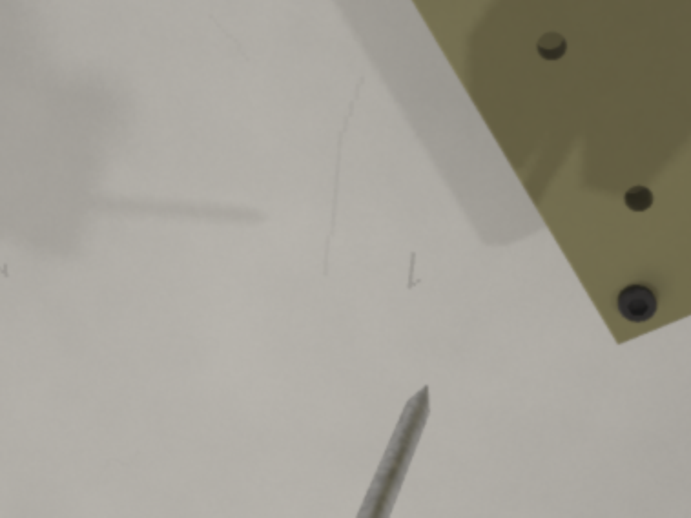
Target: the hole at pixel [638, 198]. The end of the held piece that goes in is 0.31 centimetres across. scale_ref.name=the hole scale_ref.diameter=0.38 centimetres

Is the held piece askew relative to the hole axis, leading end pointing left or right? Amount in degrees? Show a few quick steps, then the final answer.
Leading end at [426, 386]
20 mm back along its center line: [379, 500]
If it were straight, that would be at [408, 510]
The difference has a component of 27.9 px left
At about 9.55 px/mm, that's 27.9 / 9.55 = 2.9 mm
Its rear end leans asin(2.9 / 20) = 8° that way, so its leading end points right
Final answer: right, 8°
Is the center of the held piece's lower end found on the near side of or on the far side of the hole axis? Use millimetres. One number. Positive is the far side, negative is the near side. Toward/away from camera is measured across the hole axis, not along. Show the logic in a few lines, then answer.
Leading end at [426, 386], hole at [638, 198]
Gap along the axis ≈ 16.7 mm
Pushed straight in, it lands at [437, 313]
Its miss has a component of 109.4 px to the far side
Scale that way ≈ 6.44 px/mm
Offset = 109.4 / 6.44 = 17.0 mm
Final answer: 17.0
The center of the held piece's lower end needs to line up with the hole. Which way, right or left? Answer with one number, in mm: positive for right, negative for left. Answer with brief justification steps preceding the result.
Leading end at [426, 386], hole at [638, 198]
Gap along the axis ≈ 16.7 mm
Pushed straight in, it lands at [437, 313]
Its miss has a component of 207.9 px left
Scale that way ≈ 7.27 px/mm
Offset = 207.9 / 7.27 = 28.6 mm
Final answer: 28.6
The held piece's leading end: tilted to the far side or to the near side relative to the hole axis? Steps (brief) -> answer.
Leading end at [426, 386]
20 mm back along its center line: [379, 500]
If it were straight, that would be at [408, 510]
The difference has a component of 7.9 px to the near side
At about 7.98 px/mm, that's 7.9 / 7.98 = 1.0 mm
Its rear end leans asin(1.0 / 20) = 3° that way, so its leading end points to the far side
Final answer: far side
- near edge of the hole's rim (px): [638, 185]
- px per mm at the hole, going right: 7.8
